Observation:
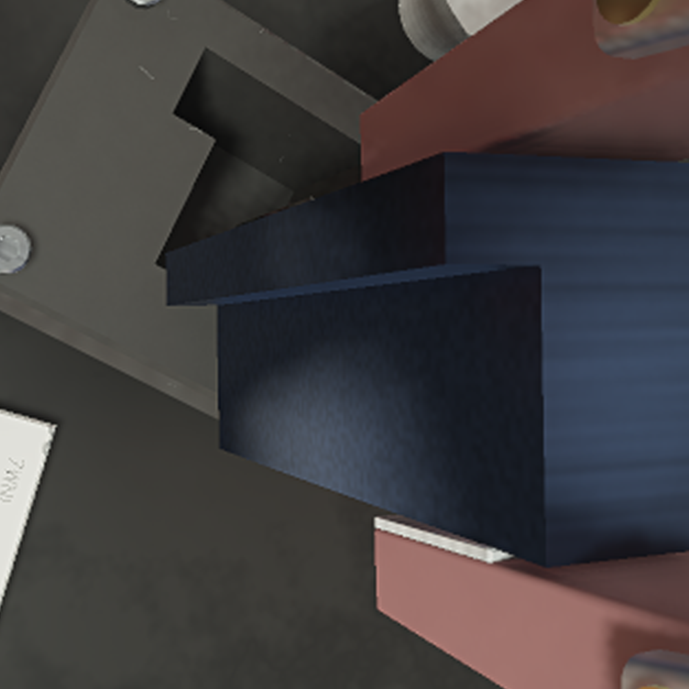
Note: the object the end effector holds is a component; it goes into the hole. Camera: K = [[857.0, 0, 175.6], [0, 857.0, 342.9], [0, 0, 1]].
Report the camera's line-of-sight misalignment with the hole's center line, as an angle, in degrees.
23.3 deg
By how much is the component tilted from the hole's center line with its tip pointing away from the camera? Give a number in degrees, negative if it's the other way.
0.0
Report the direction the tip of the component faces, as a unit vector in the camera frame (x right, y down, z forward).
[-0.28, 0.00, 0.96]
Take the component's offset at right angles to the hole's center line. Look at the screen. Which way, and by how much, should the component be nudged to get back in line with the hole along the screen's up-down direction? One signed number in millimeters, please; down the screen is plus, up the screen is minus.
-23.0 mm
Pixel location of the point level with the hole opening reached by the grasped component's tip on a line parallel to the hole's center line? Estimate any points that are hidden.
[253, 350]
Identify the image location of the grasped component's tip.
[260, 350]
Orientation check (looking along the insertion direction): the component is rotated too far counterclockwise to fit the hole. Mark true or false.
True
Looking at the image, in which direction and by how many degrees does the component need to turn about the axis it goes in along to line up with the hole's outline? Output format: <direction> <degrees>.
clockwise 27.7
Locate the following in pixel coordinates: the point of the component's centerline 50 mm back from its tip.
[461, 355]
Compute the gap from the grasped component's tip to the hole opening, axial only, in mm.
2.6 mm
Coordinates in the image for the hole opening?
[251, 196]
